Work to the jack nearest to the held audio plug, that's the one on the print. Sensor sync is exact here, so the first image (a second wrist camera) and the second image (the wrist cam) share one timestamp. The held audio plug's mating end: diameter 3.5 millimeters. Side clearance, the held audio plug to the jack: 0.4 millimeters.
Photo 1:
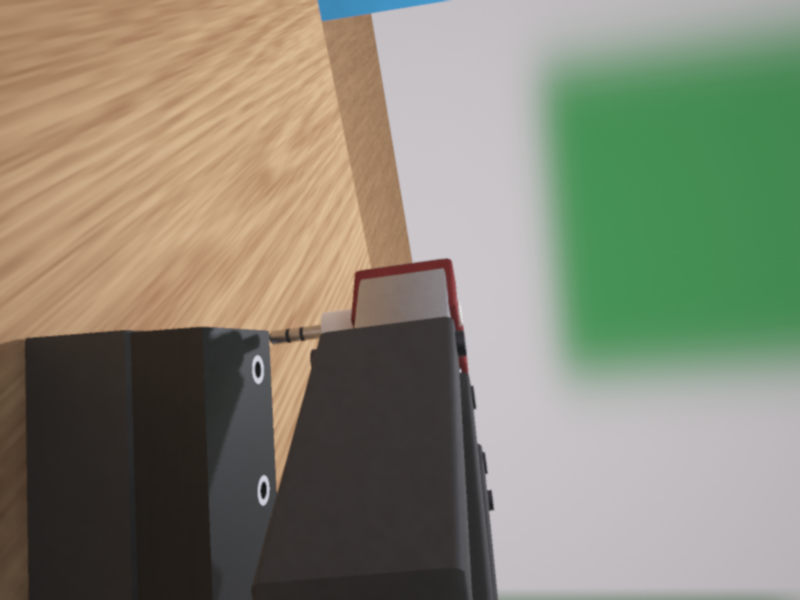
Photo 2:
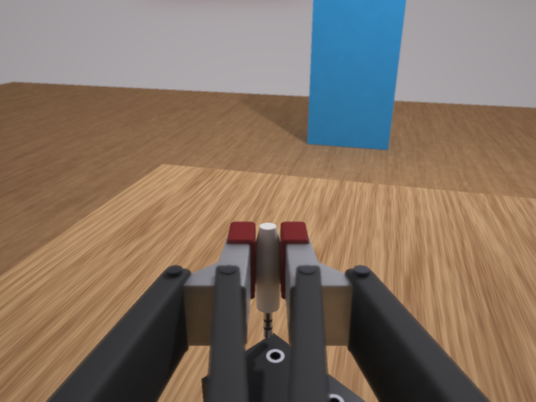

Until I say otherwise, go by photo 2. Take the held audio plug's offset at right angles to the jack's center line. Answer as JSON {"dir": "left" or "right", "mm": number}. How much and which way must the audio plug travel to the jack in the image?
{"dir": "right", "mm": 2.9}

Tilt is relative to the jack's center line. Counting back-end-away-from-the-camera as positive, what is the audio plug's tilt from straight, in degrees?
4 degrees

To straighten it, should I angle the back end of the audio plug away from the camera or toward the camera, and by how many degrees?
Toward the camera, 4 degrees

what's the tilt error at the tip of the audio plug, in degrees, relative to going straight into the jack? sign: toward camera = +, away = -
+4°

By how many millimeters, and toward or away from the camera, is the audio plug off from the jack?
7.5 mm away from the camera.

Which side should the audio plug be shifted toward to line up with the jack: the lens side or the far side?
the lens side
